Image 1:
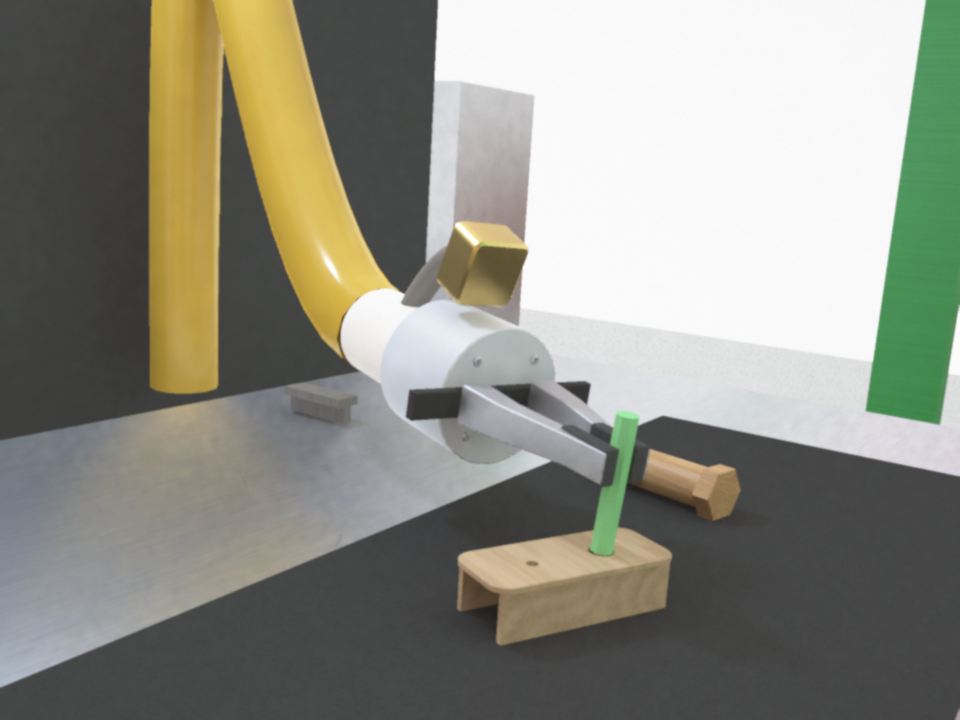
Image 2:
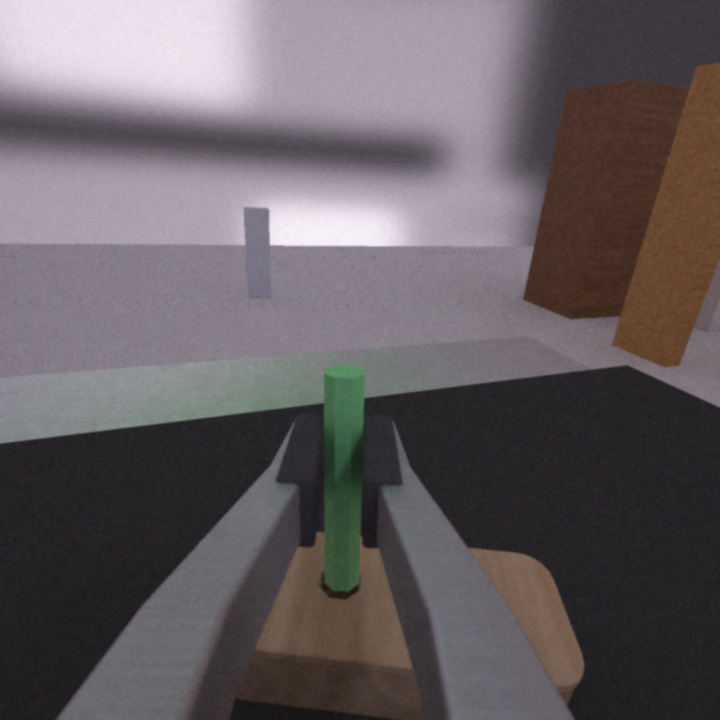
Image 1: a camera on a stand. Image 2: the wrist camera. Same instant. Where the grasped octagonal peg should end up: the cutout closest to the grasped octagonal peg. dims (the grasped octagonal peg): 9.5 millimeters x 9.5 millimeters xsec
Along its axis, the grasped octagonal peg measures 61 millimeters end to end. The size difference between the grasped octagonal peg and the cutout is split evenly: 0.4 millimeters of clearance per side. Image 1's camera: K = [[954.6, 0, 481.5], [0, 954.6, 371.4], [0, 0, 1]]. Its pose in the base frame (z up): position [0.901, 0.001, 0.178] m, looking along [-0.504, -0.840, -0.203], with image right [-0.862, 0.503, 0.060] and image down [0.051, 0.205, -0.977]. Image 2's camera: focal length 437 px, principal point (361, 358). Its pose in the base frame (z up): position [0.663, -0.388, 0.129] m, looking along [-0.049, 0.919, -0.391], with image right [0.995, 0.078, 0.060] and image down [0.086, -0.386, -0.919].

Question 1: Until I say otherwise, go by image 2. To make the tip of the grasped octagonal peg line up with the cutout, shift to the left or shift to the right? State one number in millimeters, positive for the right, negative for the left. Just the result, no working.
0
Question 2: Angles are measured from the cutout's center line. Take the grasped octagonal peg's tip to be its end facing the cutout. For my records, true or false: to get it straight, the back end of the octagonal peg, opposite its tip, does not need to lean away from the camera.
True
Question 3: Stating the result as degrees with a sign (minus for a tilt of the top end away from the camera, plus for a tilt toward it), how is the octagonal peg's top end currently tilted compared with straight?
-6°
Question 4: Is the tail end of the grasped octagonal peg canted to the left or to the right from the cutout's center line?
left
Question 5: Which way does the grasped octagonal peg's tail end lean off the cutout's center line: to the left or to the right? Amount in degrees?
left, 2 degrees
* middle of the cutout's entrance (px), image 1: (601, 551)
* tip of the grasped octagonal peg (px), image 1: (601, 550)
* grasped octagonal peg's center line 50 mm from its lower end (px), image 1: (622, 439)
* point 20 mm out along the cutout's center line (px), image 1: (605, 506)
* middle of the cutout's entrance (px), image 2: (340, 580)
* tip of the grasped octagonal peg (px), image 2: (342, 577)
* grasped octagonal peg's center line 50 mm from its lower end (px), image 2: (344, 413)
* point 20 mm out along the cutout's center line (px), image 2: (343, 525)
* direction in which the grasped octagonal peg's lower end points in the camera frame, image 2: [-0.02, 0.95, 0.30]
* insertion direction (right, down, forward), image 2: [-0.06, 0.92, 0.39]
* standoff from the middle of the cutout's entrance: 1 mm
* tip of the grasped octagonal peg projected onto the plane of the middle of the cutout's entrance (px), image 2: (341, 579)
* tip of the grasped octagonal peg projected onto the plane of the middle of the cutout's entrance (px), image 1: (601, 551)
